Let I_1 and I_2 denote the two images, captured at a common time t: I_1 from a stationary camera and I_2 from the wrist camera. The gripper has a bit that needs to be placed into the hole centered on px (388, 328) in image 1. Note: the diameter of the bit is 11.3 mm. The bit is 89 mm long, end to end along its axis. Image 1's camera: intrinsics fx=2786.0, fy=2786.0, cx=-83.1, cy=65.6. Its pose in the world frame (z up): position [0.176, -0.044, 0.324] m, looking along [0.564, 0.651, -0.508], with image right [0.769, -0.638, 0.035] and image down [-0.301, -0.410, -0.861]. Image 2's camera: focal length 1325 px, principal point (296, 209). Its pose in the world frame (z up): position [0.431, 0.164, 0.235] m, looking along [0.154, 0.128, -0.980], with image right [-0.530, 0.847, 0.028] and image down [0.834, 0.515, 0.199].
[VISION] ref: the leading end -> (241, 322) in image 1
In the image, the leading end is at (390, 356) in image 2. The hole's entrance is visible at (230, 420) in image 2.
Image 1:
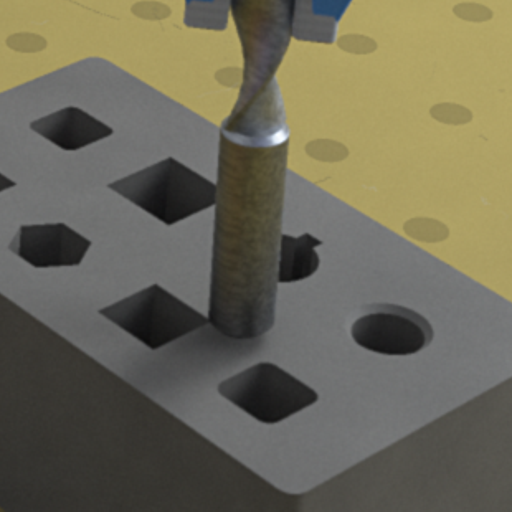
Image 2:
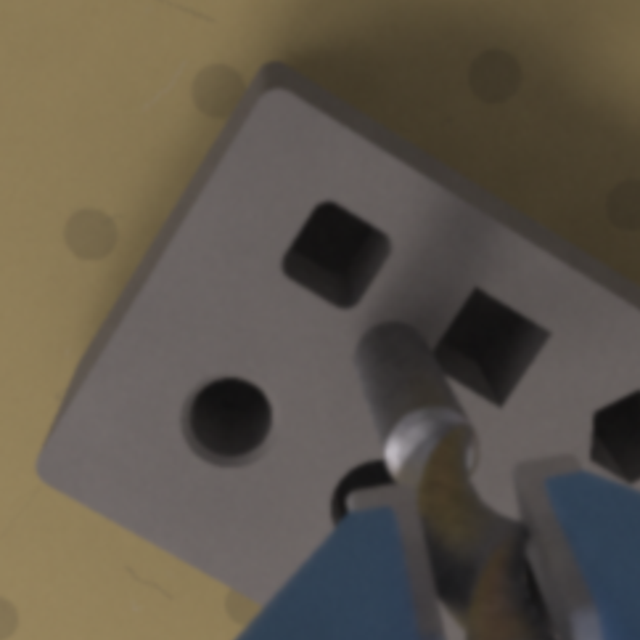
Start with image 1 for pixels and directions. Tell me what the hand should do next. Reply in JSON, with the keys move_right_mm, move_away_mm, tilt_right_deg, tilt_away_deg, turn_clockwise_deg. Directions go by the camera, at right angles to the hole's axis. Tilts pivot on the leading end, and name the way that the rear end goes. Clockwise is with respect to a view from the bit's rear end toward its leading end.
{"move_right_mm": 24.9, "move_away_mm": 7.5, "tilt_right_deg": 2, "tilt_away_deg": 0, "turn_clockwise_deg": 0}
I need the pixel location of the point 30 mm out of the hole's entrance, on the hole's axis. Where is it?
(410, 182)
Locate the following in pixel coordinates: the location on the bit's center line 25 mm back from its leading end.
(249, 200)
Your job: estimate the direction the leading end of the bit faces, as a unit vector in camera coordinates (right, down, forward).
[0.00, 0.86, 0.51]
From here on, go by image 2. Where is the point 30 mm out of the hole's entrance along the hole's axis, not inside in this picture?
(226, 502)
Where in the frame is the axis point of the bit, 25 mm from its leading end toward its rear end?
(415, 413)
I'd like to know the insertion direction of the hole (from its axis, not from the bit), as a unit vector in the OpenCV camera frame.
[-0.03, -0.20, 0.98]
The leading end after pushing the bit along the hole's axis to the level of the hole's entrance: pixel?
(389, 351)
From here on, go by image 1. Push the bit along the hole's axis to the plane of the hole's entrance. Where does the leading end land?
(239, 333)
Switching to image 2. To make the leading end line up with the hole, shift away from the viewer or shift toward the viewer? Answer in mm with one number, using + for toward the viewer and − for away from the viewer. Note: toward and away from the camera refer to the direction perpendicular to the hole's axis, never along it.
-7.8
